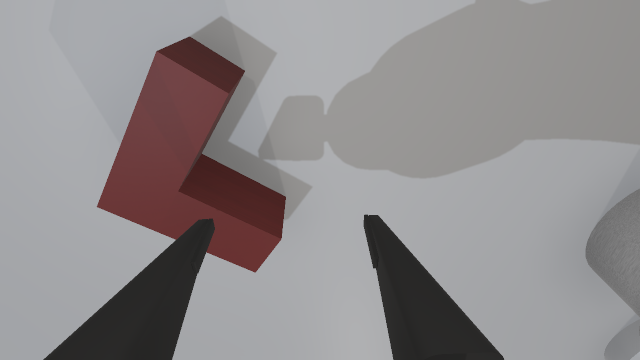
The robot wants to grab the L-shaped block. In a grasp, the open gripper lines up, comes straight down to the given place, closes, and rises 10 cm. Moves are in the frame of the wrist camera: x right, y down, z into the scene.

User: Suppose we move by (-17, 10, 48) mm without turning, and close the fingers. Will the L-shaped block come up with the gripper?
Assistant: No.

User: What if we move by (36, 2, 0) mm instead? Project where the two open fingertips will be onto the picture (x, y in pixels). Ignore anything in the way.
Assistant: (303, 228) and (452, 224)

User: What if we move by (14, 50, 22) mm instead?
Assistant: (259, 322) and (387, 318)
